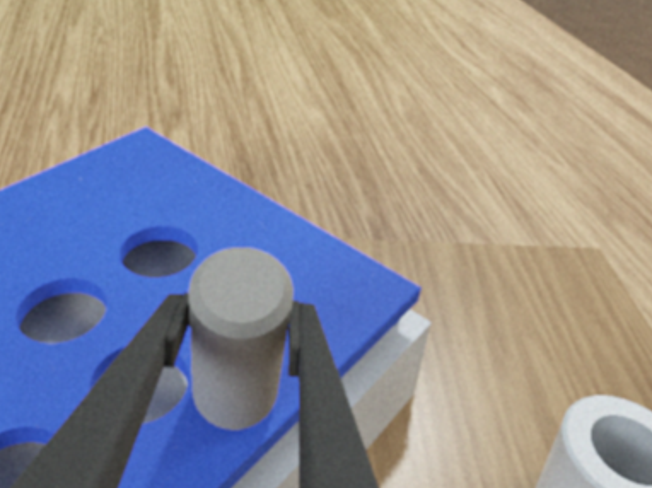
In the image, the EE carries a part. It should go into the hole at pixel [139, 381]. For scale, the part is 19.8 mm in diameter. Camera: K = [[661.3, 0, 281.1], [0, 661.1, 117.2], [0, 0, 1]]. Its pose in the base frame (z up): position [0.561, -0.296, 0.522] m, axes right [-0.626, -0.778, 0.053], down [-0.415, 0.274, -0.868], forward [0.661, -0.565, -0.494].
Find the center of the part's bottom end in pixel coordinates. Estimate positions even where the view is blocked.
[235, 389]

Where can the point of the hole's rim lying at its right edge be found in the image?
[188, 376]

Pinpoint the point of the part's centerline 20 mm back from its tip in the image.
[237, 347]

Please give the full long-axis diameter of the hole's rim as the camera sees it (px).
101

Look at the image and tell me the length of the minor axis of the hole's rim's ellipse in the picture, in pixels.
80

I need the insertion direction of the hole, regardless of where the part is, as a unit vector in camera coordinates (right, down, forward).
[-0.05, 0.87, 0.49]

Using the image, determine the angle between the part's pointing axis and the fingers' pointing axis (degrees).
55

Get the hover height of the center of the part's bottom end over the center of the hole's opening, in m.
0.0020

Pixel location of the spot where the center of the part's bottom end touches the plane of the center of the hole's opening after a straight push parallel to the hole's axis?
[235, 395]

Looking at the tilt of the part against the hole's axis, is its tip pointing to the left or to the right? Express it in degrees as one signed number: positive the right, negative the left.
1

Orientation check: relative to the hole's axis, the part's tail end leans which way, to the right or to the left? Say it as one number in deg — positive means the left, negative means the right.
1

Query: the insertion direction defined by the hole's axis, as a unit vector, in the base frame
[0.00, 0.00, -1.00]

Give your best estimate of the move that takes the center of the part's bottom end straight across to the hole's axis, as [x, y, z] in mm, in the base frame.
[16.6, 15.9, 0.0]

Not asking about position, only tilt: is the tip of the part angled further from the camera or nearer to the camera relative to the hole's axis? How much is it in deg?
13 degrees further

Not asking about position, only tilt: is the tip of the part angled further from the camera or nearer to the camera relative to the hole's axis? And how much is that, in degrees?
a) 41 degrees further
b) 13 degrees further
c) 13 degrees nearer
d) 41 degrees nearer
b

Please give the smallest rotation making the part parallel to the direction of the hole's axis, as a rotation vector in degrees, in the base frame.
[7, 11, 0]

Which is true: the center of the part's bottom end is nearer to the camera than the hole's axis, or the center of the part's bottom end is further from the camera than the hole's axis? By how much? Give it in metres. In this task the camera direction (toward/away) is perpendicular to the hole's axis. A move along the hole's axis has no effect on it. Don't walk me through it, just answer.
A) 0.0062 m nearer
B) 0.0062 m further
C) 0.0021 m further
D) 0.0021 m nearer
A

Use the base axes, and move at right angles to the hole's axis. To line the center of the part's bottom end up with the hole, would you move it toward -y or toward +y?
+y
